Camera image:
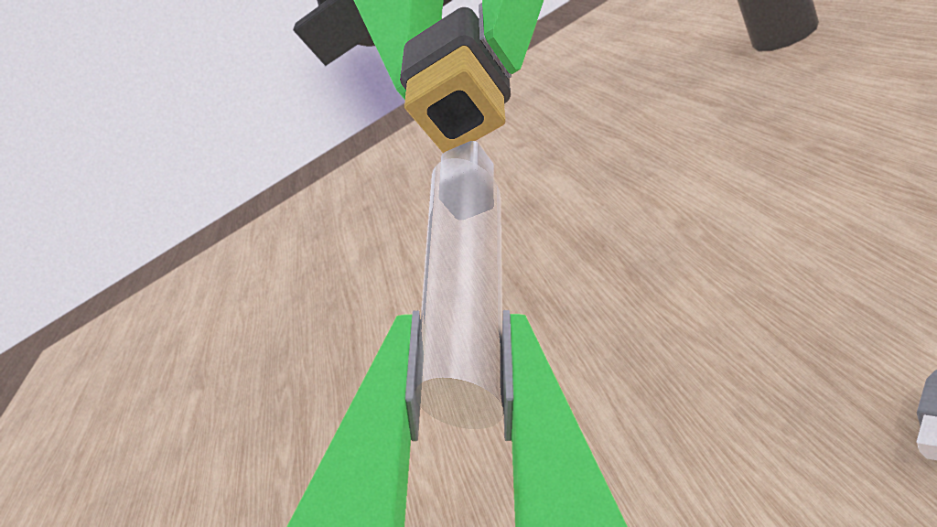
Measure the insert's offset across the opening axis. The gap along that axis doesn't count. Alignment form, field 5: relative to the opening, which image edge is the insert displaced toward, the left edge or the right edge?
Right edge
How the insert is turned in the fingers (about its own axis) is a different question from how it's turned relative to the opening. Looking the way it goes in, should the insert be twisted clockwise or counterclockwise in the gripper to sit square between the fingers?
It should be twisted clockwise in the gripper.
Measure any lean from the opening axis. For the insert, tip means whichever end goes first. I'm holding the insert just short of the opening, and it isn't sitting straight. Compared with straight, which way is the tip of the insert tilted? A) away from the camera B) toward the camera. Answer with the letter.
B
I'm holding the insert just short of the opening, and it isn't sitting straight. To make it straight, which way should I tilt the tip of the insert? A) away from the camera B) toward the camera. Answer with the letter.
A
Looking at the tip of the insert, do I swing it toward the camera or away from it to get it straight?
Away
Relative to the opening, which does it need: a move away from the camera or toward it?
toward
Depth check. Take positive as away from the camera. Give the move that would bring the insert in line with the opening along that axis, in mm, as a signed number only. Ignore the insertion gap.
-3.8
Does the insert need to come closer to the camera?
Yes.
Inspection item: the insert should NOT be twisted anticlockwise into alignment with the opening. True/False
False
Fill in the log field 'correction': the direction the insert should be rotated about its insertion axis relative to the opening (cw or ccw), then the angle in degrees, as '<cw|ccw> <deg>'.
ccw 4
